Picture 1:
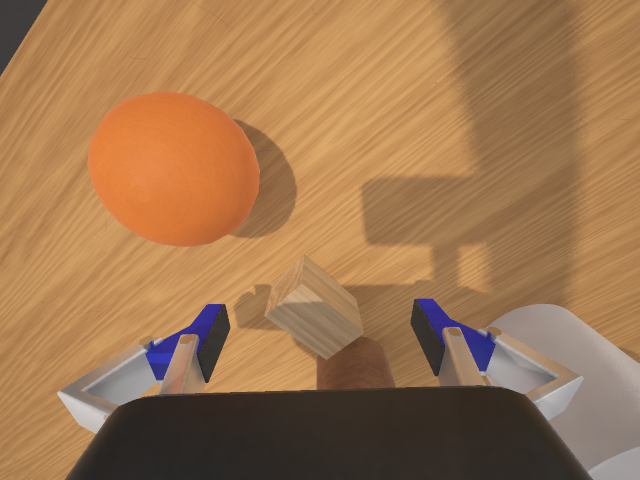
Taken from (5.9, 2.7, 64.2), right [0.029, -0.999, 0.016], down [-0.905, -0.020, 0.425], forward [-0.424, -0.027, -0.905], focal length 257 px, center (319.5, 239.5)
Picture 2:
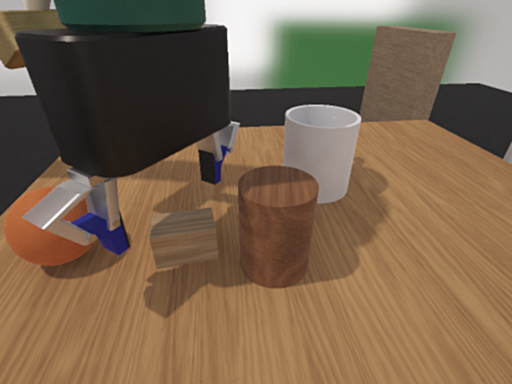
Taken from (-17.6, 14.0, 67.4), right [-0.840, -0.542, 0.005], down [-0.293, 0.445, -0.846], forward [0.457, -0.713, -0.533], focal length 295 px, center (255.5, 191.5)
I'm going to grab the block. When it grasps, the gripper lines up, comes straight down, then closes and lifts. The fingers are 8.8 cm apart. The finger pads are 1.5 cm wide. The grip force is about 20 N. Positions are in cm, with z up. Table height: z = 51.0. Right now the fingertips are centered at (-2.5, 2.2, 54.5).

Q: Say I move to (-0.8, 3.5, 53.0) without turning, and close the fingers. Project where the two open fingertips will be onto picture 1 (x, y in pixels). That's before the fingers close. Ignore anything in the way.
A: (208, 269) and (383, 264)

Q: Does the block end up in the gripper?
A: No
